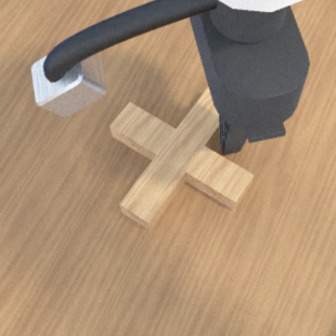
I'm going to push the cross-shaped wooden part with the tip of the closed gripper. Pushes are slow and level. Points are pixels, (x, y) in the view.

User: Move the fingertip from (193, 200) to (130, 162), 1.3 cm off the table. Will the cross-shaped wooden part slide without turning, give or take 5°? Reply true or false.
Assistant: false

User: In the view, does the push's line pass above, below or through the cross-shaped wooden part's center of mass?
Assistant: Below it

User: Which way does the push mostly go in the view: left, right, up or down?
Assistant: left
